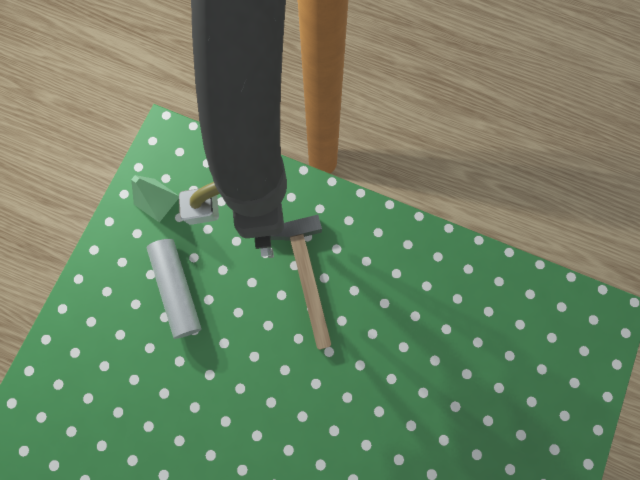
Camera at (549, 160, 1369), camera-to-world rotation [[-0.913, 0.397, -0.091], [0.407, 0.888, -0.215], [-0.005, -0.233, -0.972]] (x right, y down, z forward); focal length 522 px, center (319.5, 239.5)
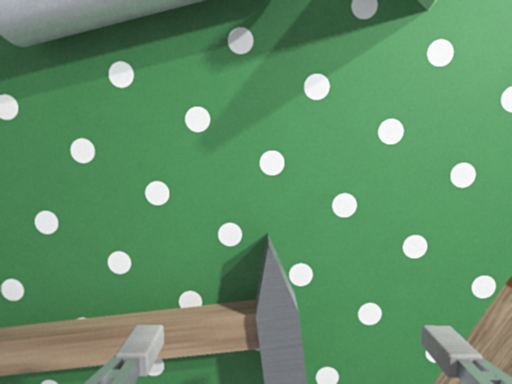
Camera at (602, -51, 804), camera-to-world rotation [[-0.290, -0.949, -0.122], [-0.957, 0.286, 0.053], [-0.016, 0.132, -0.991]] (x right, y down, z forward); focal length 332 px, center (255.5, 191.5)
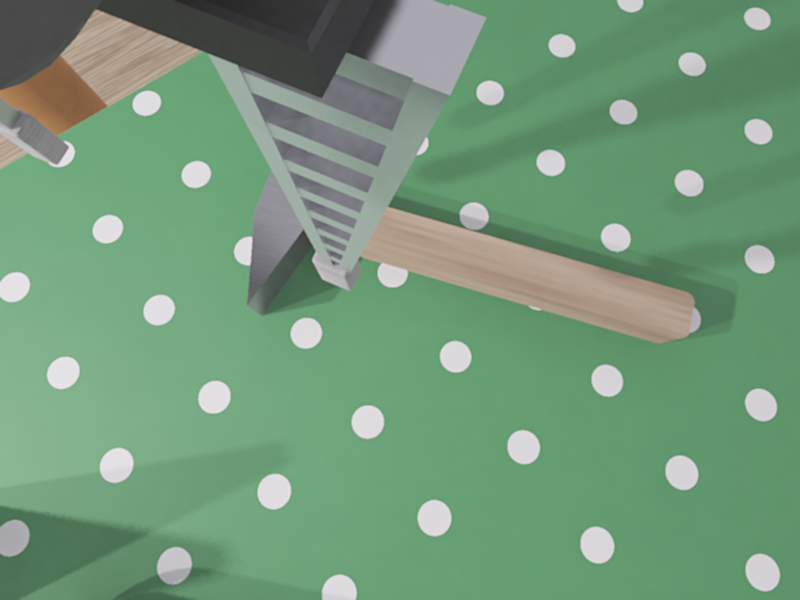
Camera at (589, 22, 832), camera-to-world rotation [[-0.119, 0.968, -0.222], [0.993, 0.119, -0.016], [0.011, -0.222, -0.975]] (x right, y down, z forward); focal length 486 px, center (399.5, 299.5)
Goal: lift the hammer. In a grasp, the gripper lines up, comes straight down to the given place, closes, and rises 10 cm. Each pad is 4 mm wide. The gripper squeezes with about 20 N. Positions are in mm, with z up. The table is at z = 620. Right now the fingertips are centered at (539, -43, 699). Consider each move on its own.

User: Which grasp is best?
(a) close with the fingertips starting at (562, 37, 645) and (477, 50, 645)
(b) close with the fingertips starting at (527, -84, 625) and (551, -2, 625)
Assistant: (b)
